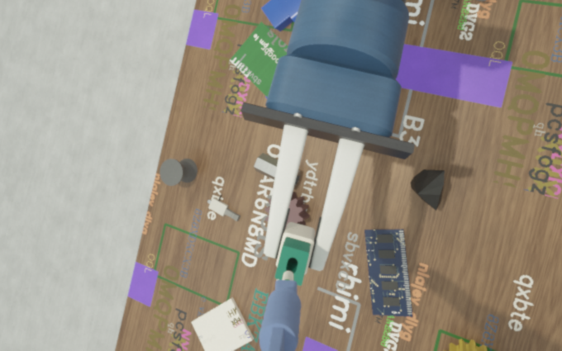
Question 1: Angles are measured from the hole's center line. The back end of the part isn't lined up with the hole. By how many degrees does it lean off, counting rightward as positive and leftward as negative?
+2°
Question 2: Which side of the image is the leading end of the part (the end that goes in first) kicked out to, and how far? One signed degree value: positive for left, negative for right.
2°
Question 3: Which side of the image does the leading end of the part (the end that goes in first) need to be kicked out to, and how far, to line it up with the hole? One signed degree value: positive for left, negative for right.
-2°
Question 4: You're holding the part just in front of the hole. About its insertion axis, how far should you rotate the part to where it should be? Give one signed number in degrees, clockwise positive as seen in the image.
+13°
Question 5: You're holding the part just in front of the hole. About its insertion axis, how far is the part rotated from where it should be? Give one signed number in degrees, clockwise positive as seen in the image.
-13°
